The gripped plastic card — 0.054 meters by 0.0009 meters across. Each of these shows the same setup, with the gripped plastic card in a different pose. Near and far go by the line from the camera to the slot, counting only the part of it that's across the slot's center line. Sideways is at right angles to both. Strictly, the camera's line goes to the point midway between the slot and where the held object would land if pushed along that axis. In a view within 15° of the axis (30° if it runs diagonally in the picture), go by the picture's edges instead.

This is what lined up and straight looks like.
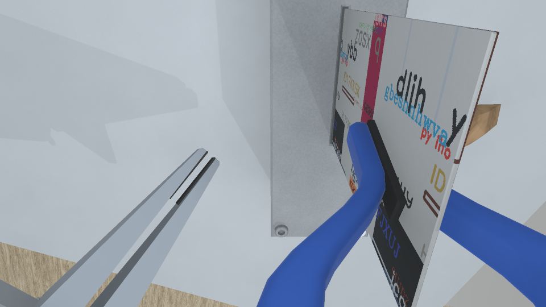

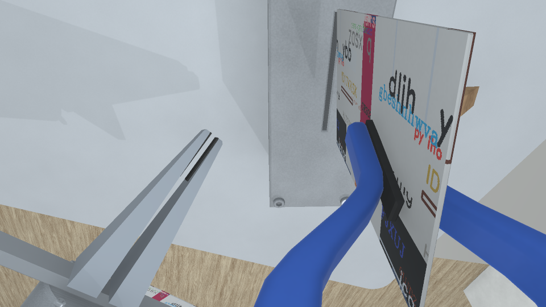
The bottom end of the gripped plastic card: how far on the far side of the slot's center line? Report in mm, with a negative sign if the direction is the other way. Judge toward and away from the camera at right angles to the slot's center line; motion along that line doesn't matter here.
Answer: -3.7
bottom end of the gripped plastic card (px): x=337, y=82
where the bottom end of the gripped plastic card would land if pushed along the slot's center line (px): x=331, y=69
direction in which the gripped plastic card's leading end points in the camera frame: [0.00, -0.45, 0.89]

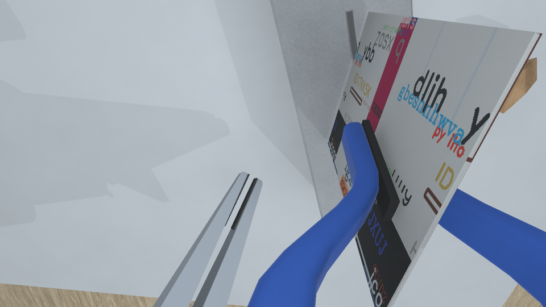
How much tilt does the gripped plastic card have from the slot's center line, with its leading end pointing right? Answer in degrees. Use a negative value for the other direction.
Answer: +2.4
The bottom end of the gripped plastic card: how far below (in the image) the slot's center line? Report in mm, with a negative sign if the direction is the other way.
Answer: -0.2
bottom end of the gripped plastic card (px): x=347, y=83
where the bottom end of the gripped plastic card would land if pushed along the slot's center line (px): x=346, y=82
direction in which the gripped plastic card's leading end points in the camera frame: [0.04, -0.44, 0.90]

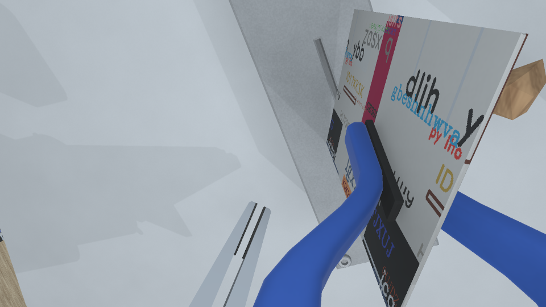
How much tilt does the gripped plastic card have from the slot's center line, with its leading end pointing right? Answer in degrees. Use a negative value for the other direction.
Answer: -6.7
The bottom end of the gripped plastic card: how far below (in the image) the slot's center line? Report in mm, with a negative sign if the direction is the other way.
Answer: -9.3
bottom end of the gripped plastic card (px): x=340, y=82
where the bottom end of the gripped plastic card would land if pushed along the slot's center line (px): x=339, y=81
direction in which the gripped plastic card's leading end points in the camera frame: [0.00, -0.45, 0.89]

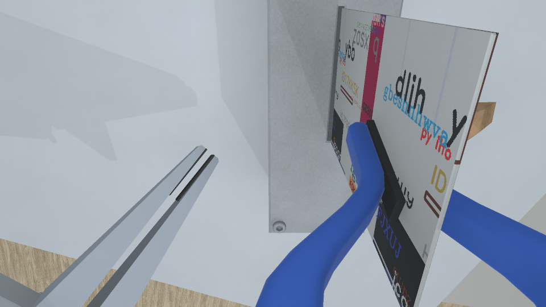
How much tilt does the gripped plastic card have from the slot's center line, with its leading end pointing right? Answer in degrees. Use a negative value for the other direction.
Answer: -0.6
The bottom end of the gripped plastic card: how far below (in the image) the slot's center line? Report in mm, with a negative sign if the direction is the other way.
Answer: 0.0
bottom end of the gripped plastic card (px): x=337, y=82
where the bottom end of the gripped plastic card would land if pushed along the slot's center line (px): x=335, y=80
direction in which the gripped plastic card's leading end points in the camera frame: [-0.01, -0.45, 0.89]

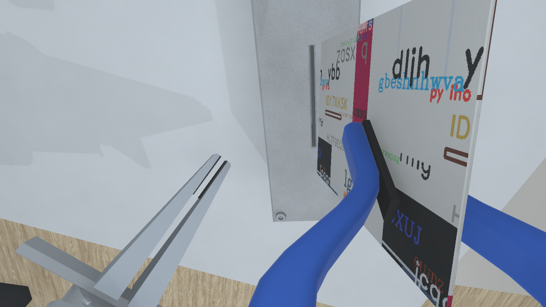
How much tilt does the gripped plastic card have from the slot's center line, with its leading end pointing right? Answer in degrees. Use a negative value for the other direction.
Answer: -13.0
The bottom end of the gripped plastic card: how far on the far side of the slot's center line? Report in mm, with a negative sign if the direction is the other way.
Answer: -6.6
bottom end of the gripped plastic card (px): x=320, y=110
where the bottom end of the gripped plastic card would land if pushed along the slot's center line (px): x=314, y=87
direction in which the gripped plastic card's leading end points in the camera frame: [-0.12, -0.22, 0.97]
